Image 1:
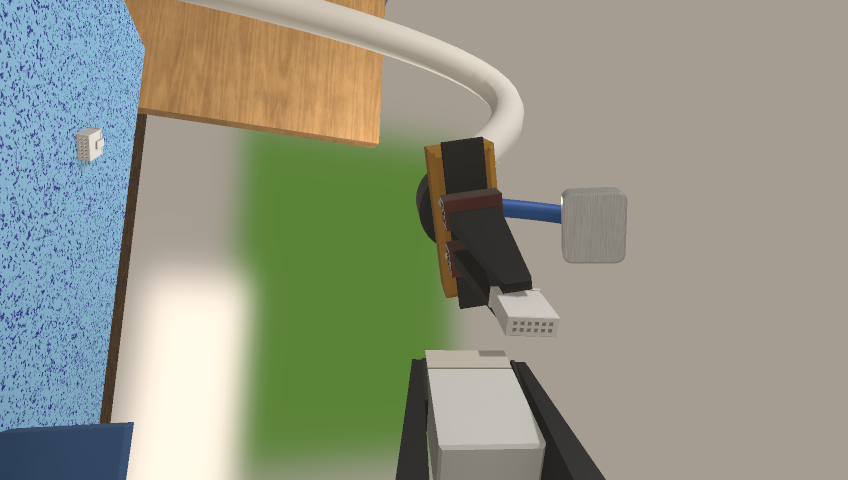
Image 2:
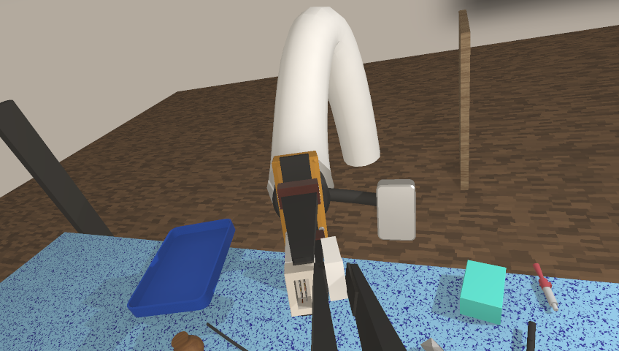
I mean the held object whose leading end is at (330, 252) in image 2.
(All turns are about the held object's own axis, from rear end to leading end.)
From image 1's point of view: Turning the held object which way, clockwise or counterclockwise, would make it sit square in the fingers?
Counterclockwise

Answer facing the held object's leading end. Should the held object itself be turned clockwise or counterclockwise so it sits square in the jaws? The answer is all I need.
Counterclockwise

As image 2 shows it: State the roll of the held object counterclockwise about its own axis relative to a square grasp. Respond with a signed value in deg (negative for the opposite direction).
12

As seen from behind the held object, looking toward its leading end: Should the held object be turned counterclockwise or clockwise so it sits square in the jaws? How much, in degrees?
Clockwise, 12 deg
